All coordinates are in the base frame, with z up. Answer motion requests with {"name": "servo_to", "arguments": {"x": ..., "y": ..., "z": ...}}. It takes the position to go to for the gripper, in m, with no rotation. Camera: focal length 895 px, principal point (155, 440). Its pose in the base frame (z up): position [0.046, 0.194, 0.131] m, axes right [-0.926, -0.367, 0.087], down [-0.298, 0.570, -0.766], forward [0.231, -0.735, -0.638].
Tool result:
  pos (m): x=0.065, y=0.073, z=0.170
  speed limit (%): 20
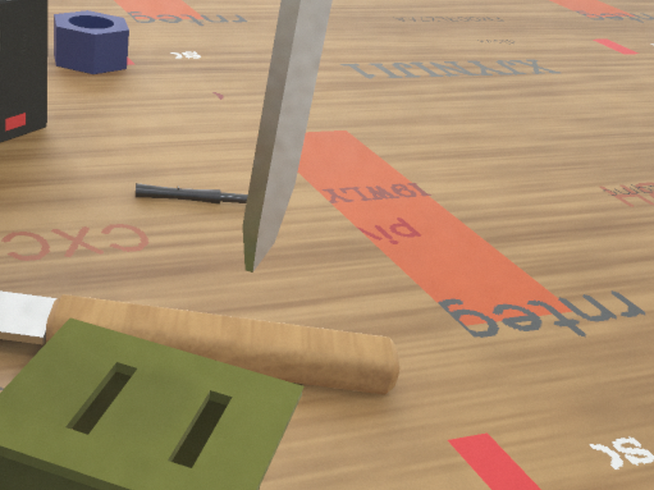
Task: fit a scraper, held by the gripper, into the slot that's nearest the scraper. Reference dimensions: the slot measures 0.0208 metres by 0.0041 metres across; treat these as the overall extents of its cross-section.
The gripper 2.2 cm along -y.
{"name": "servo_to", "arguments": {"x": 0.065, "y": 0.051, "z": 0.170}}
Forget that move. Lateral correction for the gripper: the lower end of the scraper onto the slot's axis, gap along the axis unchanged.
{"name": "servo_to", "arguments": {"x": 0.069, "y": 0.077, "z": 0.170}}
